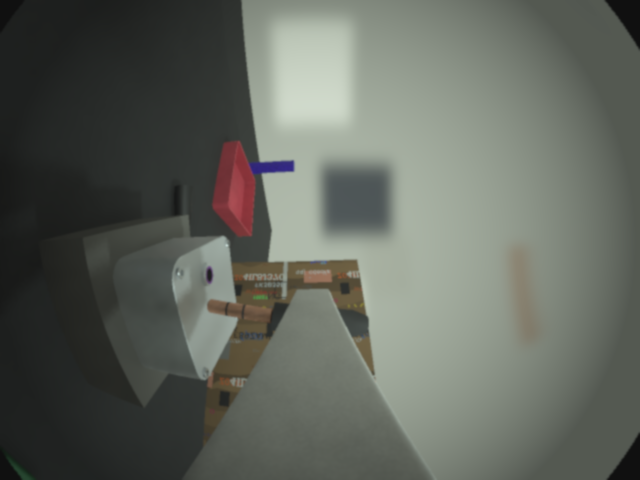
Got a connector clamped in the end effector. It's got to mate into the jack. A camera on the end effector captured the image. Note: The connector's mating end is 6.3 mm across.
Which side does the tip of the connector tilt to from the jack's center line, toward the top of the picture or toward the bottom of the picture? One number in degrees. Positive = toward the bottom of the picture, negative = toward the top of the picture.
-8
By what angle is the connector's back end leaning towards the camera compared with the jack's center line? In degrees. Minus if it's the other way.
-4
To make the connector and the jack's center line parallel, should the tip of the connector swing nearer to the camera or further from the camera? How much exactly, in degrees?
further, 4°
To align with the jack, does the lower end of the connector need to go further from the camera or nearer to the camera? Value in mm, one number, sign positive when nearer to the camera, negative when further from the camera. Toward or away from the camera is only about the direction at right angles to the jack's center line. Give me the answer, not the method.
-6.5
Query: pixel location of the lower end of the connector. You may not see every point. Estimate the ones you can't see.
(208, 305)
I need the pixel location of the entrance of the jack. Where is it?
(209, 275)
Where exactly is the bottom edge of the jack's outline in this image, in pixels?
(209, 281)
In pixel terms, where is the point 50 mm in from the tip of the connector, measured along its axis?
(319, 321)
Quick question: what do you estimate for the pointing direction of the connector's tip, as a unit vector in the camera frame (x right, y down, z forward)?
[-0.99, -0.12, -0.06]
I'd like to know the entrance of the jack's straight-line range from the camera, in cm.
11.7 cm
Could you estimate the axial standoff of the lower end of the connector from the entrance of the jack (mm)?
2.5 mm
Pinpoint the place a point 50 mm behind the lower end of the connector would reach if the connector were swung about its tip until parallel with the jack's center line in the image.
(320, 306)
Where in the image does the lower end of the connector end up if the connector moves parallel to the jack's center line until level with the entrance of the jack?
(203, 305)
